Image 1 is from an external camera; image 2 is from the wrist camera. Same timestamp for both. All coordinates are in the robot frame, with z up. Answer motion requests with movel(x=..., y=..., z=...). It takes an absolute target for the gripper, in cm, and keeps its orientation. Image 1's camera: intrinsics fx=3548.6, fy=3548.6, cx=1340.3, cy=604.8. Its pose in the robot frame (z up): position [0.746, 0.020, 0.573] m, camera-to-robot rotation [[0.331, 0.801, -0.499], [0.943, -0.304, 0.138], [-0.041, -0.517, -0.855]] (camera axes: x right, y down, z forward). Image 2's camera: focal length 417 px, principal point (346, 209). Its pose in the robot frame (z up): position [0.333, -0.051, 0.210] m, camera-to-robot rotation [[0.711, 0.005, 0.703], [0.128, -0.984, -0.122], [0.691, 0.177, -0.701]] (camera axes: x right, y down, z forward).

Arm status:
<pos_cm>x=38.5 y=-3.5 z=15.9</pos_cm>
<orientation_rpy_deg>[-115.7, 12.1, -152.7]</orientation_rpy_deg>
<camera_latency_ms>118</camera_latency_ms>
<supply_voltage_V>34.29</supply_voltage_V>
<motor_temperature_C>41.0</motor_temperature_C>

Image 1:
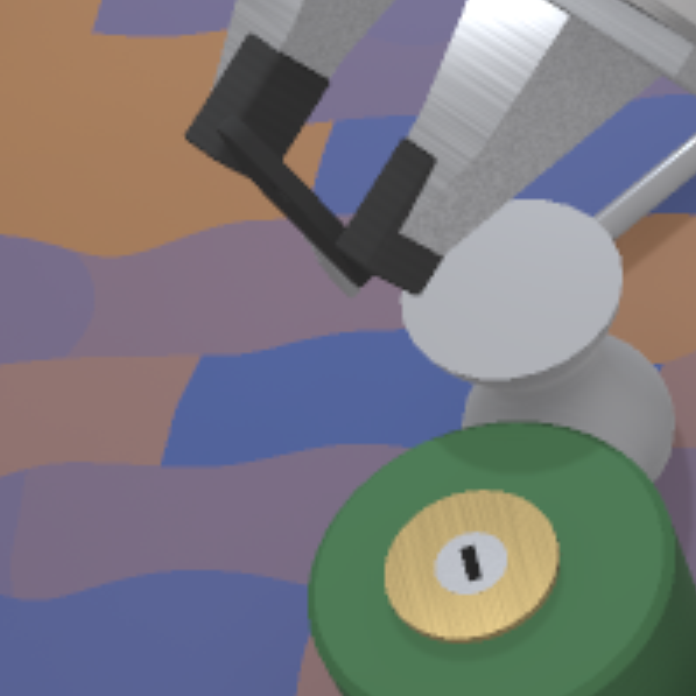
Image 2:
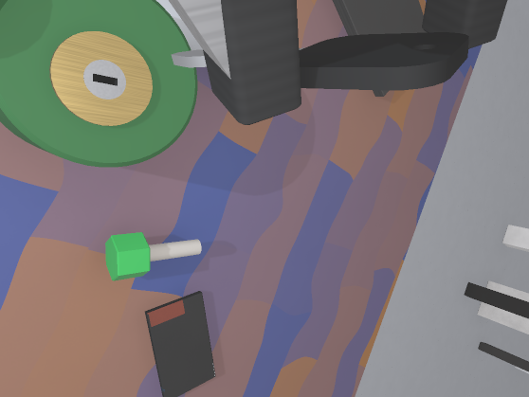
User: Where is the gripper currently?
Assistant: x=38.5 y=-3.5 z=15.9
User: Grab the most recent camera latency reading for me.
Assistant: 118 ms
